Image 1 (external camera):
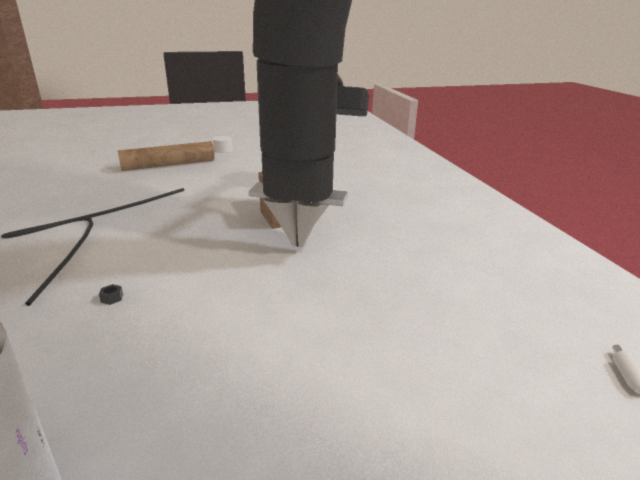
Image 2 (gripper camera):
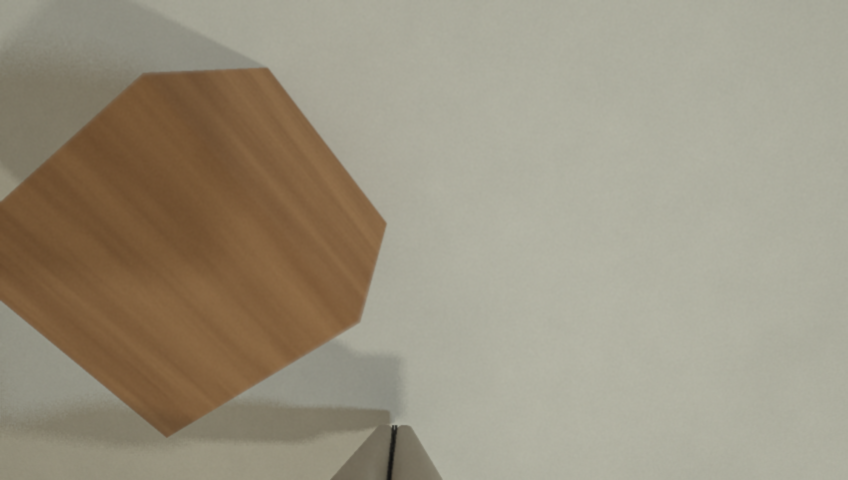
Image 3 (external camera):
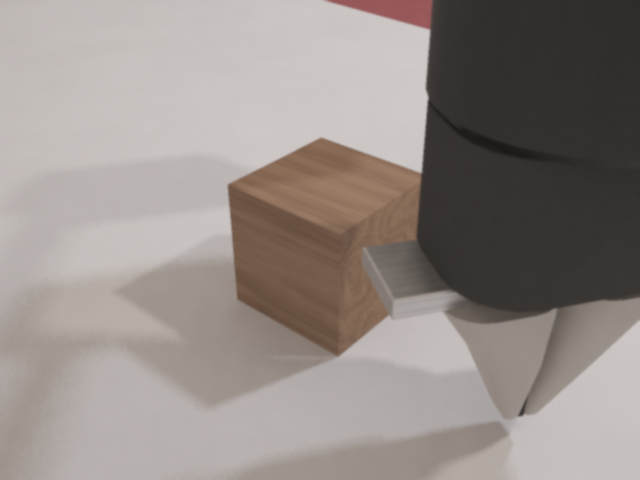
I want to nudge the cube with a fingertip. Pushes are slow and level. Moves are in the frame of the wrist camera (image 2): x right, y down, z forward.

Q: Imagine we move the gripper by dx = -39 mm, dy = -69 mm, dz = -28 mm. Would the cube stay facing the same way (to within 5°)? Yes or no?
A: No

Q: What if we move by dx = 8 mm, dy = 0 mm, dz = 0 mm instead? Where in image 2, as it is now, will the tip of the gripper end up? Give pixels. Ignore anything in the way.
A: [420, 434]
